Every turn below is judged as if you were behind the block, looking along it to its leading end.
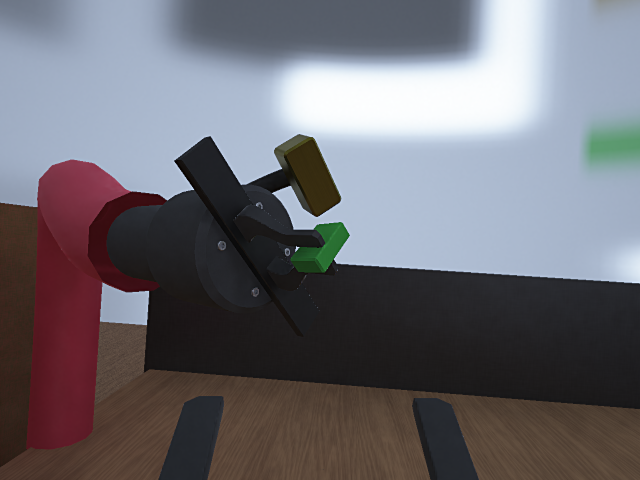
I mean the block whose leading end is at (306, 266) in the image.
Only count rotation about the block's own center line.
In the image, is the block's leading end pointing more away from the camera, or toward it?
toward
